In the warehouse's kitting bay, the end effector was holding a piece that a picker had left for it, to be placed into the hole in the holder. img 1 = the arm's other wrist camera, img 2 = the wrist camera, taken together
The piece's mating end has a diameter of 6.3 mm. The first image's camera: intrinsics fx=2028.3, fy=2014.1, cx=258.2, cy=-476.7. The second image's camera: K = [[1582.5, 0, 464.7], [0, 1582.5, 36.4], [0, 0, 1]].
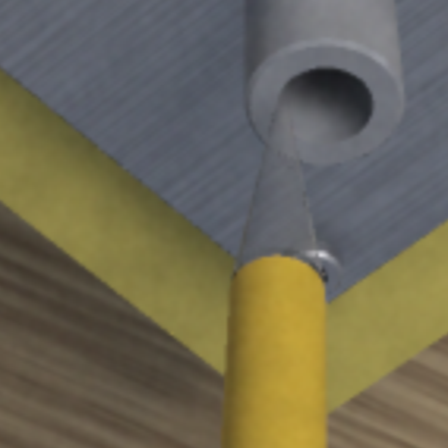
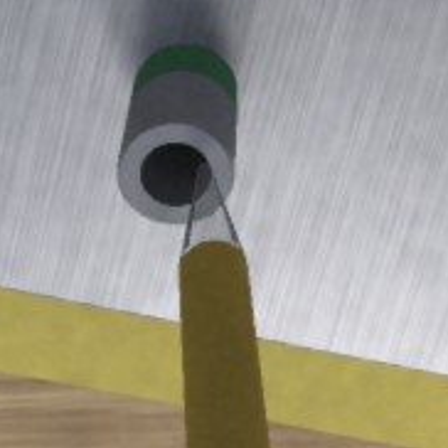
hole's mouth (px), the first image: (325, 106)
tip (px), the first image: (281, 113)
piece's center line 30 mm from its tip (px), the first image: (274, 399)
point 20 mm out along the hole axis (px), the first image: (334, 300)
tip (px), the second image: (204, 167)
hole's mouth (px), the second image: (175, 174)
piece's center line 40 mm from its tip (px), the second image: (223, 394)
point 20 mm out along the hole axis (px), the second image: (165, 263)
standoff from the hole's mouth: 1 mm
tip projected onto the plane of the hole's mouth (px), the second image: (205, 161)
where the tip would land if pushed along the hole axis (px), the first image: (281, 101)
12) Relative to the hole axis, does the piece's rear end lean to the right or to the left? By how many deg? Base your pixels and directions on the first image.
left, 1°
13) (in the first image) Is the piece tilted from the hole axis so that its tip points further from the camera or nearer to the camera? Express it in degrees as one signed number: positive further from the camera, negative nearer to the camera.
5
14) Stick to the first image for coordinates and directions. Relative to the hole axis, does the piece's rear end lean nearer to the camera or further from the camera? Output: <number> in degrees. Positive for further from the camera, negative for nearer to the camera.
-5
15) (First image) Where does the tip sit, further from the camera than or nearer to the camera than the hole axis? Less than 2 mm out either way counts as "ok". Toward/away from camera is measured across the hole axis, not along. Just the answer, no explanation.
ok
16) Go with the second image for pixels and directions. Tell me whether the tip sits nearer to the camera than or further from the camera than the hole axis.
nearer
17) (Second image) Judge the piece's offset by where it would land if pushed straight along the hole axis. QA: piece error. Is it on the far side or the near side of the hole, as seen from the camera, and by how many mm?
Near side, 2 mm
